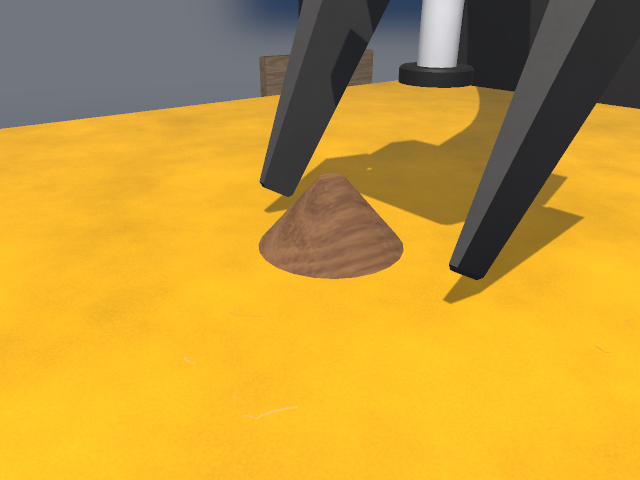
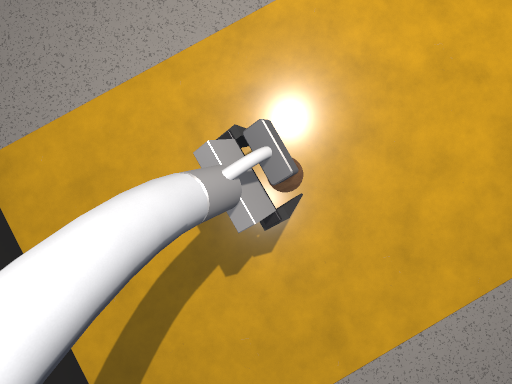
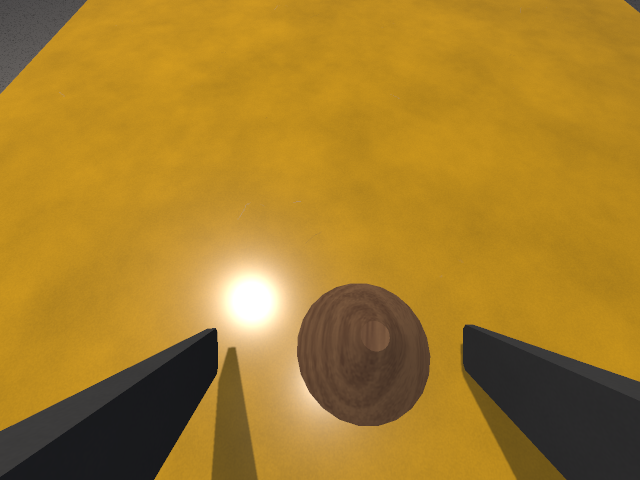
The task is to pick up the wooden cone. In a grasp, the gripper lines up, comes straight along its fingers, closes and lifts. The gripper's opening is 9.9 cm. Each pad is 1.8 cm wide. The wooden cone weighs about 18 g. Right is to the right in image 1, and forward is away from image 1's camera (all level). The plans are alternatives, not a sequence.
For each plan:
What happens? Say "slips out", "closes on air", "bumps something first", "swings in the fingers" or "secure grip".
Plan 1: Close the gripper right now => slips out
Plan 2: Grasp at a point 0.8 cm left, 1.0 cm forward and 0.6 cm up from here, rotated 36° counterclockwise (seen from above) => slips out
